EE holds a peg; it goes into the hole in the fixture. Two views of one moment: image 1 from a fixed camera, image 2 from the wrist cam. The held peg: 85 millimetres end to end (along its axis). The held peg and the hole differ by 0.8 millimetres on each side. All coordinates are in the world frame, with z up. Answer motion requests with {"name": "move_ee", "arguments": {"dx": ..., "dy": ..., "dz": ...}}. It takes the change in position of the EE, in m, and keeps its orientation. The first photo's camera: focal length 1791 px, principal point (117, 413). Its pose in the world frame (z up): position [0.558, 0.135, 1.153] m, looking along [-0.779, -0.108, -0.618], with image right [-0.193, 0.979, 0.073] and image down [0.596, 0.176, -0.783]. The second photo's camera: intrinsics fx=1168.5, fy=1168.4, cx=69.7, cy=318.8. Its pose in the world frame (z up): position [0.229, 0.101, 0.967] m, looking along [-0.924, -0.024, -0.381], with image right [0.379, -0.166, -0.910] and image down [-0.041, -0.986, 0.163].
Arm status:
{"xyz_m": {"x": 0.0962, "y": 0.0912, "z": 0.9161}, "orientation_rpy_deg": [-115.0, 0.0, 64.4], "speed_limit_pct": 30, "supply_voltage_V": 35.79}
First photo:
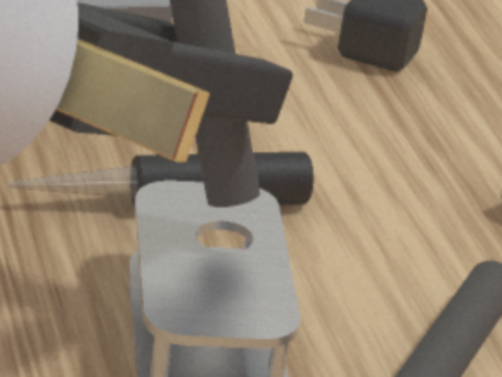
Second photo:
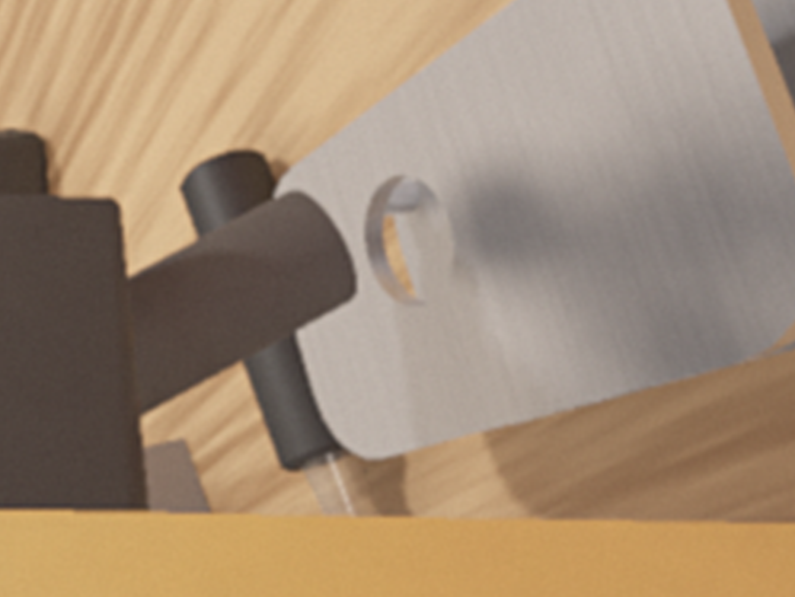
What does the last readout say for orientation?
[-115.0, 0.0, 64.4]

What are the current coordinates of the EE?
{"x": 0.0962, "y": 0.0912, "z": 0.9161}
